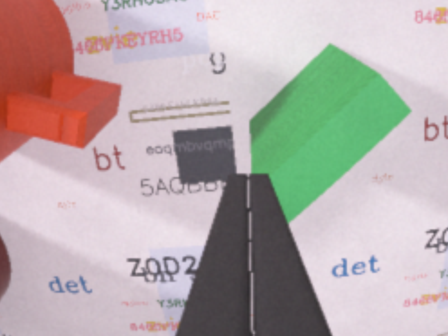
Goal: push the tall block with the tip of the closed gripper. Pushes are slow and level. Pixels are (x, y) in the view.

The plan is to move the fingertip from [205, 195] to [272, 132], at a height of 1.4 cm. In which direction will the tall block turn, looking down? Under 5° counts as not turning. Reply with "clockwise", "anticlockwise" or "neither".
neither
